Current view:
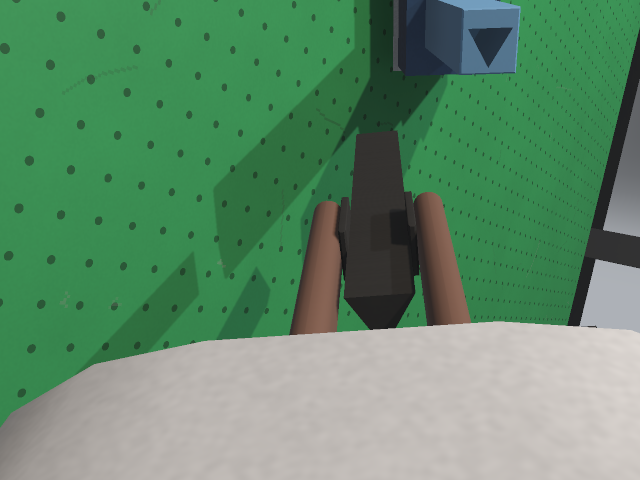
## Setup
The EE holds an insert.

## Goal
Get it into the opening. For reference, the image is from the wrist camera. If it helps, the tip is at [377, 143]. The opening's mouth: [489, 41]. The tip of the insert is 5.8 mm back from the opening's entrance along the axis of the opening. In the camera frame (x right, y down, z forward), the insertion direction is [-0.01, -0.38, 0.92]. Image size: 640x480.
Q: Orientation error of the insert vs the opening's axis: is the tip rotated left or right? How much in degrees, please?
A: right, 5°

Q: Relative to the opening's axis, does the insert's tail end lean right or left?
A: left

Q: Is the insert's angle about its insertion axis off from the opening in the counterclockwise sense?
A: Yes.

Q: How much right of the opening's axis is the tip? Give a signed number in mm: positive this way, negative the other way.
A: -26.6

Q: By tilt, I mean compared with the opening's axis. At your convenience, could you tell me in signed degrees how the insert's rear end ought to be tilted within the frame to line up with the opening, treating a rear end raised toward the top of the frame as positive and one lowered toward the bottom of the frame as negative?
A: +3°

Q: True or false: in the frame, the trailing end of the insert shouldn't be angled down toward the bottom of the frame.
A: True

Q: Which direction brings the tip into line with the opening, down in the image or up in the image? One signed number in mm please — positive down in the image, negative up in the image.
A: -23.5
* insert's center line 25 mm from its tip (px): [378, 179]
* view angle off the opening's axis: 15°
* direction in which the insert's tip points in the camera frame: [0.07, -0.43, 0.90]
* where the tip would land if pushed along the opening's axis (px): [375, 137]
